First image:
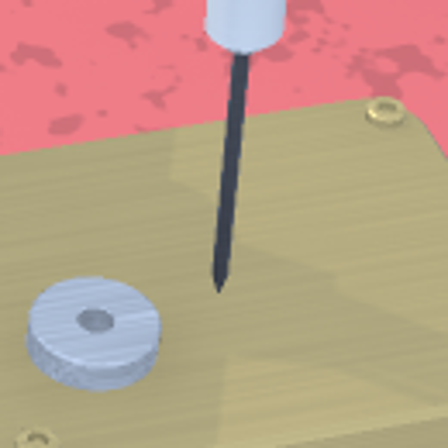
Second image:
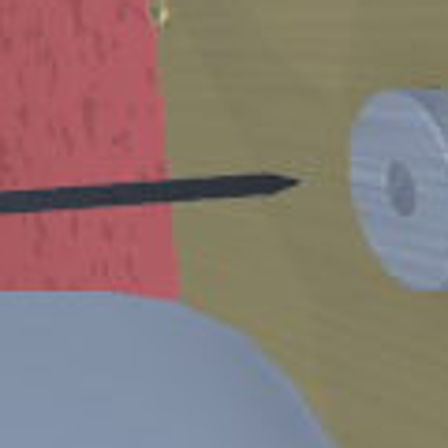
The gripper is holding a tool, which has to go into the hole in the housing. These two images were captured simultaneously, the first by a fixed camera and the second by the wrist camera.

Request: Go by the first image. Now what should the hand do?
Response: Swing the tool's tail end 4° to the right, pivoting on its tip. Move the tool 14 mm to the left and 8 mm nearer to the camera. Then push it straight in.
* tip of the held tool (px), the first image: x=218, y=292
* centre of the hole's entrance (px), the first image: x=95, y=319
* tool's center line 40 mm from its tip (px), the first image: x=244, y=30
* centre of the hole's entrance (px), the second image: x=399, y=189
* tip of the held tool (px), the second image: x=299, y=181
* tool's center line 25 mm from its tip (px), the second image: x=49, y=199
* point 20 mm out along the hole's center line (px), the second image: x=168, y=196
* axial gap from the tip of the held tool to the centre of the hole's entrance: 0 mm
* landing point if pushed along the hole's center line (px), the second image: x=301, y=181
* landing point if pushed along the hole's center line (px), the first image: x=218, y=293

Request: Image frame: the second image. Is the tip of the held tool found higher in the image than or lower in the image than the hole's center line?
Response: higher

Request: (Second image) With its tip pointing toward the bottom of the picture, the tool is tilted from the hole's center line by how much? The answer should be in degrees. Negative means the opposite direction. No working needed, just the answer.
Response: -2
